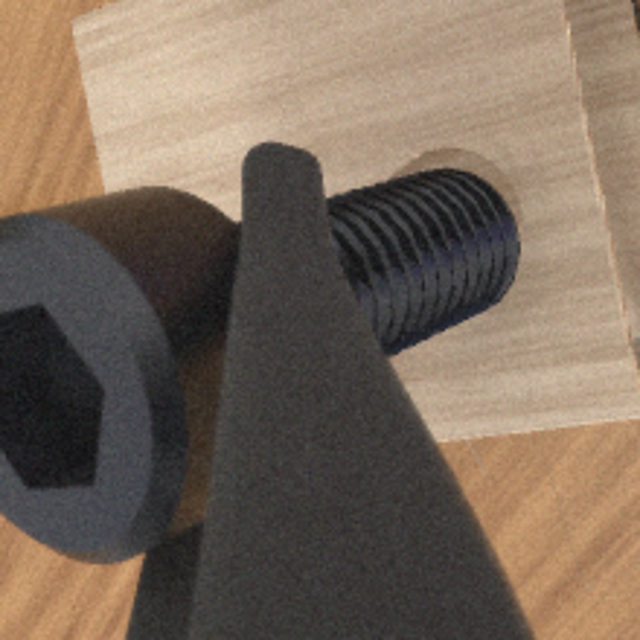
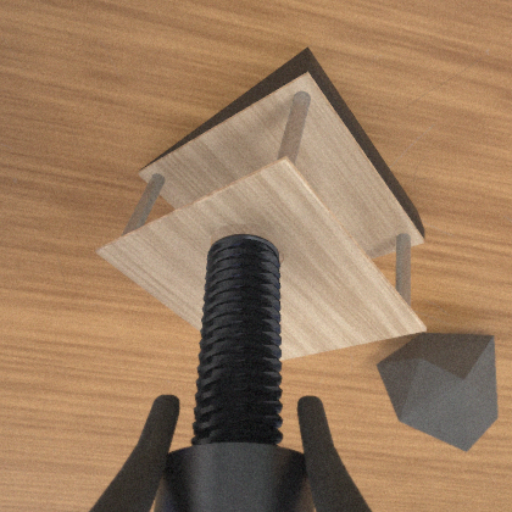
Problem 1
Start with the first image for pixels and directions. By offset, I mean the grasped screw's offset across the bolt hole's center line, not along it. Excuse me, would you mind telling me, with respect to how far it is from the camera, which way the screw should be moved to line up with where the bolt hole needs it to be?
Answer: Farther from the camera
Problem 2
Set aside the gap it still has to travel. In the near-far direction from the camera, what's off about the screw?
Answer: It's too near the camera.
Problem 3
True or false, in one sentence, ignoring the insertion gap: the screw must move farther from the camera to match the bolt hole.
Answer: True, it must move farther from the camera.
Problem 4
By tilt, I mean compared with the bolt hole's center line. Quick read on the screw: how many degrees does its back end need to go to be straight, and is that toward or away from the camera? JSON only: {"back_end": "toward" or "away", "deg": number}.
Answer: {"back_end": "toward", "deg": 8.3}
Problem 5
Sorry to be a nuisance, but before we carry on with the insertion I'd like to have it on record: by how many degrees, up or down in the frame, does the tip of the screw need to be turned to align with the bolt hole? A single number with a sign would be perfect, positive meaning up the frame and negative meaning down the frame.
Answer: -7.5°
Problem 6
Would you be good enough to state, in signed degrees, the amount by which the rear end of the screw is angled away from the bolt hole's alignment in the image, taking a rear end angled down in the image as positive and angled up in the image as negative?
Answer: +7.5°
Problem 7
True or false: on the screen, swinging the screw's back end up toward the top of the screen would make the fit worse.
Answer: False
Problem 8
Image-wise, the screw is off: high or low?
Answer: Low
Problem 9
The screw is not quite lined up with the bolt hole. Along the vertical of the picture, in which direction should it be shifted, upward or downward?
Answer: Upward
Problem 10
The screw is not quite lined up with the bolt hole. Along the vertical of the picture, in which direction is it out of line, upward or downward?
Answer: Downward
